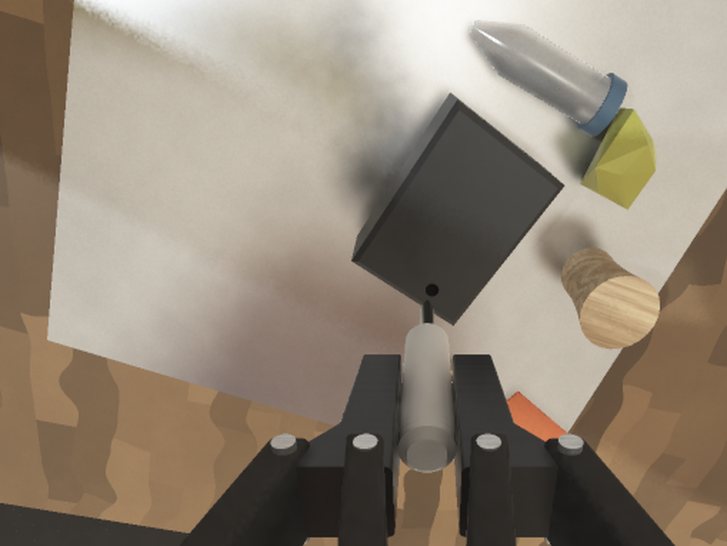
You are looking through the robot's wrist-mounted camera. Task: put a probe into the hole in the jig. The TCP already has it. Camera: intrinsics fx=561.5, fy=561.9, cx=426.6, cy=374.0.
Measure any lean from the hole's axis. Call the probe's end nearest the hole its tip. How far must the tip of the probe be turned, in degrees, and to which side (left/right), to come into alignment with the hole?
2 degrees, left

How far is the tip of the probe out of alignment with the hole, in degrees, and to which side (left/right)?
2 degrees, right

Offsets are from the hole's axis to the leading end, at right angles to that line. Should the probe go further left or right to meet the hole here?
right

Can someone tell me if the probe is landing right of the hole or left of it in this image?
It's landing left of it.
